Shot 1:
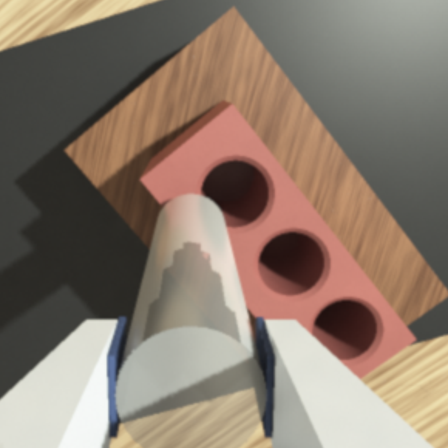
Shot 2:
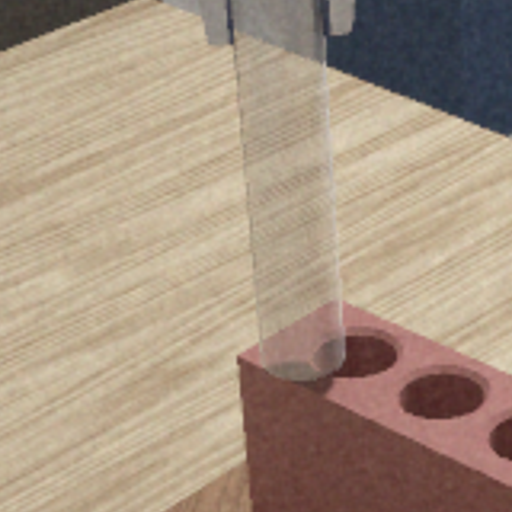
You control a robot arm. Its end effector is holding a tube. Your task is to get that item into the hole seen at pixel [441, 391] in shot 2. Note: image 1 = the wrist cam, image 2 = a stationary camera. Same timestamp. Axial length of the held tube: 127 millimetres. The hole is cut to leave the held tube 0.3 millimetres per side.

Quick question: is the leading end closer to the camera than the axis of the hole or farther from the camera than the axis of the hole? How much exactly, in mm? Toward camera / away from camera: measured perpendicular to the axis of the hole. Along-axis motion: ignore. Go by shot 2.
12.8 mm farther
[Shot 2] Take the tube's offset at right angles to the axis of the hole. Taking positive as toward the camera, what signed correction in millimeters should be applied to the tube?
+12.8 mm
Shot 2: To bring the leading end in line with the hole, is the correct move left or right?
right
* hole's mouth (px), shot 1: (292, 265)
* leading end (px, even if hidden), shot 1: (190, 227)
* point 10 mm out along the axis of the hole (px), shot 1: (296, 273)
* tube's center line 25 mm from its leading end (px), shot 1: (190, 244)
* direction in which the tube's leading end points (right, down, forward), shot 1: [0.00, -0.23, 0.97]
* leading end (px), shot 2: (303, 360)
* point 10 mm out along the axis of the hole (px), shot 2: (439, 363)
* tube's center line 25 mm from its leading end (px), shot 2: (297, 289)
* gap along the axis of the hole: 6.1 mm
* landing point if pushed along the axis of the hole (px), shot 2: (304, 377)
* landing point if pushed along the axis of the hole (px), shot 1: (190, 223)
